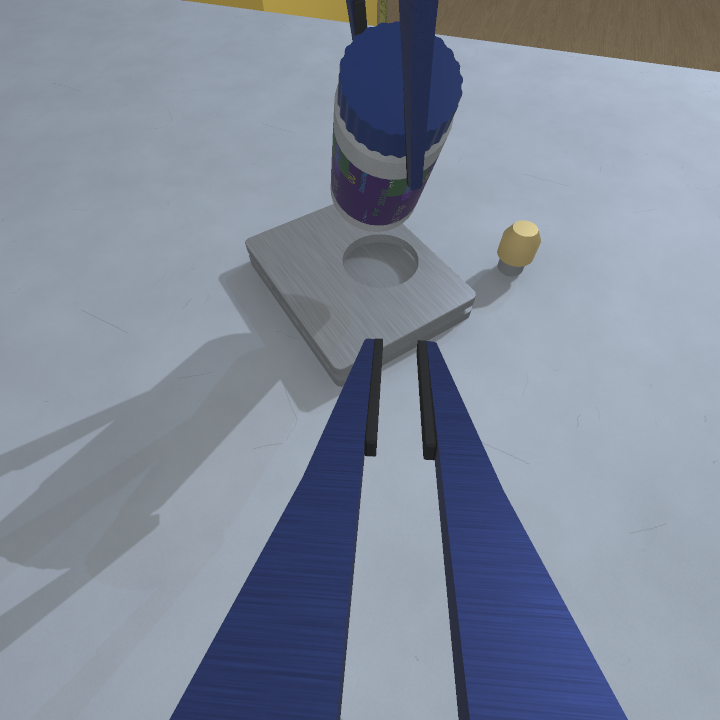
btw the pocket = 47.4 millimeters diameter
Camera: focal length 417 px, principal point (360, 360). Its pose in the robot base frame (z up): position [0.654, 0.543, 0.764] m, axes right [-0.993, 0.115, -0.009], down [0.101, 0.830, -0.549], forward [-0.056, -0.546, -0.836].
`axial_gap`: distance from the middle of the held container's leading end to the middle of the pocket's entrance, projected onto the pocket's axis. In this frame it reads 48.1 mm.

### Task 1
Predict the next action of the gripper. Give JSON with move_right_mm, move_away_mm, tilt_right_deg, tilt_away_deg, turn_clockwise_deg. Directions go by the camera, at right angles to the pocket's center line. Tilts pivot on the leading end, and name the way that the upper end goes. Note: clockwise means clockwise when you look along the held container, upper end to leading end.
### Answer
{"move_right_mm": 4.8, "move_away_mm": 0.8, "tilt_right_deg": -7, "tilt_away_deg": 26, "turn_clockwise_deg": 0}
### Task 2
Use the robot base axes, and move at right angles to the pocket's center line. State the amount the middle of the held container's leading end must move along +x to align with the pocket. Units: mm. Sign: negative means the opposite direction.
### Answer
-5
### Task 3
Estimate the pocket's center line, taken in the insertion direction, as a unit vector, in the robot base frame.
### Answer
[0.00, 0.00, -1.00]
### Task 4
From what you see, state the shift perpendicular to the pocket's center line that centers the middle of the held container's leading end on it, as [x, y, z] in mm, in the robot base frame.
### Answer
[-4.9, 0.0, 0.0]
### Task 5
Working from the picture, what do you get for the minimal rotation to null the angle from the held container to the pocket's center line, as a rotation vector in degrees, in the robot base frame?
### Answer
[27, 3, 0]
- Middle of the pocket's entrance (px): (380, 259)
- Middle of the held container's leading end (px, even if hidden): (374, 191)
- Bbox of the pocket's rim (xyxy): [342, 234, 418, 287]
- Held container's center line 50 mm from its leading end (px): (389, 128)
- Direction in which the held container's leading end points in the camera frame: [-0.09, 0.12, 0.99]
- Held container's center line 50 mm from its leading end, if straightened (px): (376, 87)
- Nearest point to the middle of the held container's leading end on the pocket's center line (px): (383, 191)
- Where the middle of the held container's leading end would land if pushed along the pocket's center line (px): (372, 260)
